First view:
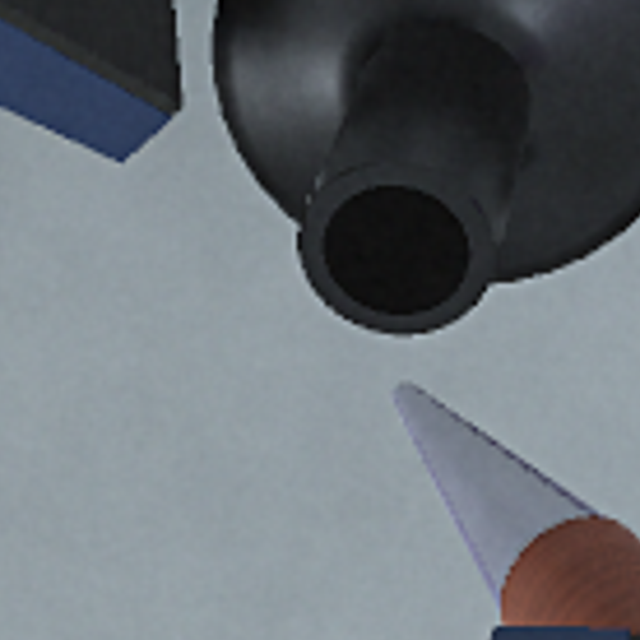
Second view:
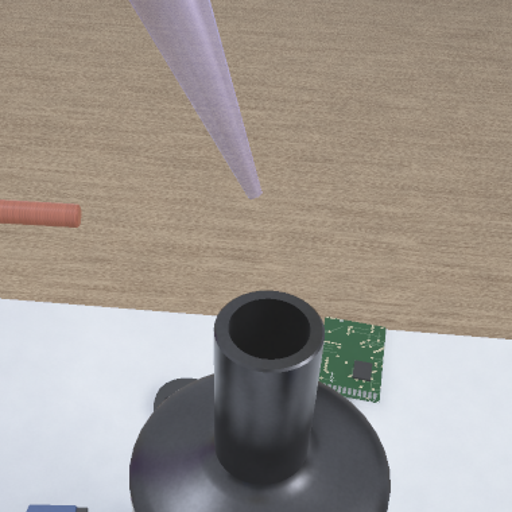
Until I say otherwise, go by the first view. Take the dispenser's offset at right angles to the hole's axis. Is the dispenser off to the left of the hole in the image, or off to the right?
It's off to the right.

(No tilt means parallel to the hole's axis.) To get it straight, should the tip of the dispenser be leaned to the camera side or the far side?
Lean it 13° to the camera side.

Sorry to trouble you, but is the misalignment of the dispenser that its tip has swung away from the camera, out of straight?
Yes

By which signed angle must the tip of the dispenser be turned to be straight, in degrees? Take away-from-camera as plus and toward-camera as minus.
-13°

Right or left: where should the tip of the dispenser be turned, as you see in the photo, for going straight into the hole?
right
